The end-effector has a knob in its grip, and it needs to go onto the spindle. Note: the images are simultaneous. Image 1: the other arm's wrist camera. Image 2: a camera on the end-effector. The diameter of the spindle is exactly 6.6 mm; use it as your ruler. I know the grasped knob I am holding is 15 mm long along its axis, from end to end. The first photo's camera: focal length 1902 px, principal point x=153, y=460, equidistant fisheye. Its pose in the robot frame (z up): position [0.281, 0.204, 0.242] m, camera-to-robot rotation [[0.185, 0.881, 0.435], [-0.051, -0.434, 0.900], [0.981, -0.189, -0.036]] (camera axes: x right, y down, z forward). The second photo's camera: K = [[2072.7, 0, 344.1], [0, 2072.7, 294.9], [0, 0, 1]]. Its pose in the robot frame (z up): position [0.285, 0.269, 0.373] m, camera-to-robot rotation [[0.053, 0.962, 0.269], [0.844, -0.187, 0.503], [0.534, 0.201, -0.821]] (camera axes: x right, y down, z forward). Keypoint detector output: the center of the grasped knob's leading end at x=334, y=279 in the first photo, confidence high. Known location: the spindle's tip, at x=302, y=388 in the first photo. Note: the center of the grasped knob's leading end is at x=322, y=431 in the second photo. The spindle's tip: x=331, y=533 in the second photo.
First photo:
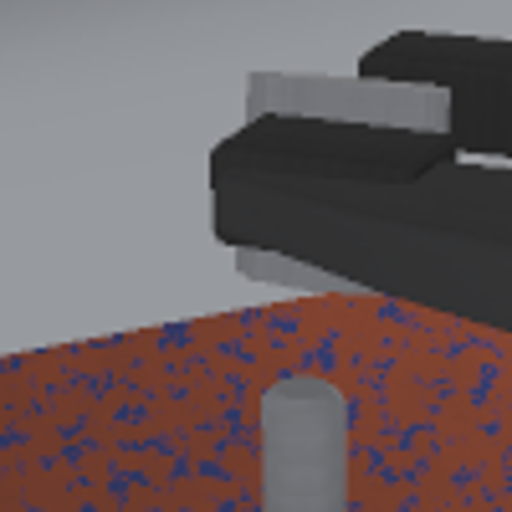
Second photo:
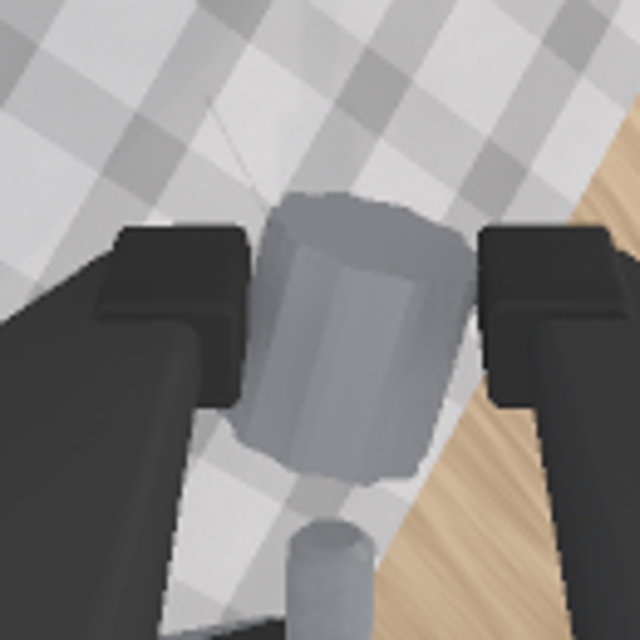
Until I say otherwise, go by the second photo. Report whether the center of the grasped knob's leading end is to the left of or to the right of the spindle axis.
Left
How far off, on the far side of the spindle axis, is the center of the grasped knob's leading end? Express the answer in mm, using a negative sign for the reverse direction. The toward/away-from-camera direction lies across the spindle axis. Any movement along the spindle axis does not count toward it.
-3.2
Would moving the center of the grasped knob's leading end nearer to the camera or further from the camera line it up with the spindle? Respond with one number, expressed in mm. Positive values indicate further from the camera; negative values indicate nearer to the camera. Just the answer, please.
3.2
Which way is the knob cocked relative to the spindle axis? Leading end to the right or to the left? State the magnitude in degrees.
13 degrees left
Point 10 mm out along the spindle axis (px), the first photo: x=301, y=270
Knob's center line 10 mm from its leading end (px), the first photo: x=344, y=149
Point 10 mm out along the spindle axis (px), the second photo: x=334, y=412
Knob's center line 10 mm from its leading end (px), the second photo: x=358, y=305
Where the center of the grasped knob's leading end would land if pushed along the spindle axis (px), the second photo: x=319, y=555
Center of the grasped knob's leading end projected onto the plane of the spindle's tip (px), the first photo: x=335, y=398
